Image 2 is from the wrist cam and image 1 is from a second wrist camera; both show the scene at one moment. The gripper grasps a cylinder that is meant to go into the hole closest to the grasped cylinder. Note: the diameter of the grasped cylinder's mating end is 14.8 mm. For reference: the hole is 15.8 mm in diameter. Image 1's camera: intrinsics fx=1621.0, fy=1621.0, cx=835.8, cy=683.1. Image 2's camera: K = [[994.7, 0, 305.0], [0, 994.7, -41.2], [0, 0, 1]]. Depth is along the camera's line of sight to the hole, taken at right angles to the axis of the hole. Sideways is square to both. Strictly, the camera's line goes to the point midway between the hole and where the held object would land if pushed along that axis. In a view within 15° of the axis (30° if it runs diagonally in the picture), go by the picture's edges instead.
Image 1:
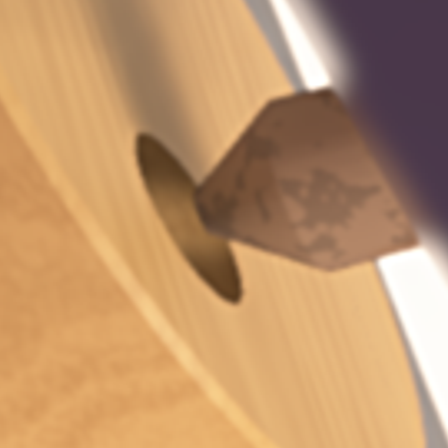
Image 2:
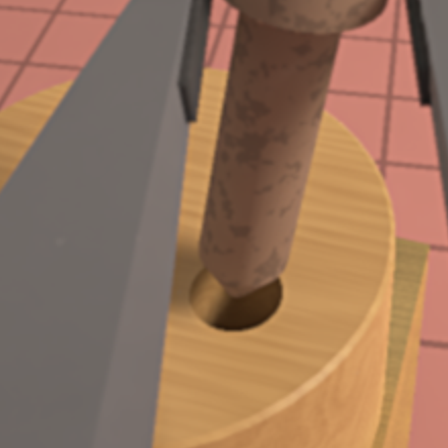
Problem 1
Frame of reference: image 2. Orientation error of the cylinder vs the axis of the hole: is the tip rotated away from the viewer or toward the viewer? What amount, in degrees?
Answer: Toward, 1 degree

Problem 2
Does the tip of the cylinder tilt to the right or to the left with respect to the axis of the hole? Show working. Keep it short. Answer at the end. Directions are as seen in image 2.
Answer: Tip at (236, 288)
50 mm back along its center line: (285, 45)
If it were straight, that would be at (226, 47)
The difference has a component of 59.2 px to the right
At about 7.09 px/mm, that's 59.2 / 7.09 = 8.3 mm
Its back end leans asin(8.3 / 50) = 10° that way, so its tip points to the left
So: Left
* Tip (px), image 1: (203, 212)
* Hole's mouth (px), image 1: (190, 219)
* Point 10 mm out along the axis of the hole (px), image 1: (293, 171)
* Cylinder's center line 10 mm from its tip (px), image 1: (314, 183)
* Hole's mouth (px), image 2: (236, 292)
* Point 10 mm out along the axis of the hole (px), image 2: (234, 251)
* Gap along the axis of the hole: 1.3 mm
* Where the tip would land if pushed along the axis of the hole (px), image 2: (236, 293)
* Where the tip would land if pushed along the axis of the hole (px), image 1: (189, 219)

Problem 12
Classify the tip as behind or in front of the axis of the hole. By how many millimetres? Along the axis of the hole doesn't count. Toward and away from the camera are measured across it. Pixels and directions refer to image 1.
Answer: In front, 0.2 mm

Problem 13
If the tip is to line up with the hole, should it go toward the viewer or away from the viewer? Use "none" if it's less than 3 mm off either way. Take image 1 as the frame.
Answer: none
